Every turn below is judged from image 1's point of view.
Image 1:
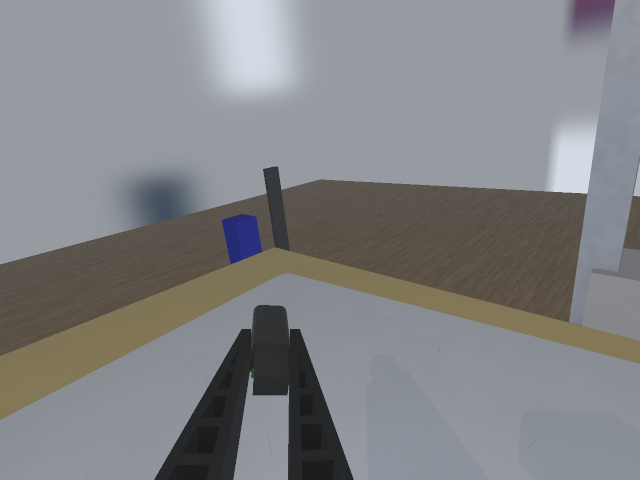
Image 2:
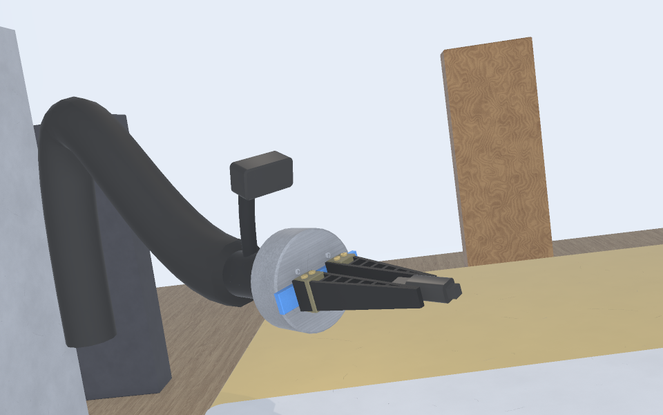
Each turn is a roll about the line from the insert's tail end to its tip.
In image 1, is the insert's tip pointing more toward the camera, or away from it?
away
